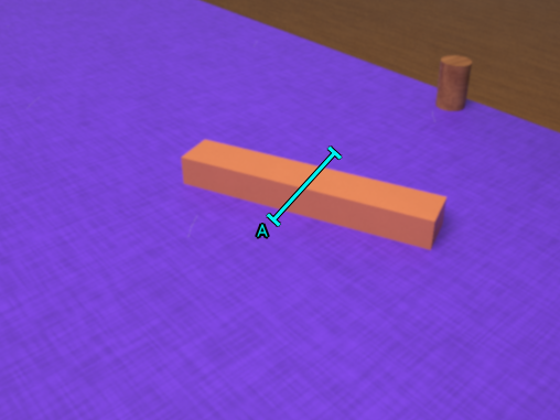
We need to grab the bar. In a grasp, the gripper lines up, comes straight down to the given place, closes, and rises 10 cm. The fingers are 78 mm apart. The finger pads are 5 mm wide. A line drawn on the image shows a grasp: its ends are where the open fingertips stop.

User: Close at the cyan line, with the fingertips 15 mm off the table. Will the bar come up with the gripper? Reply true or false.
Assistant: true
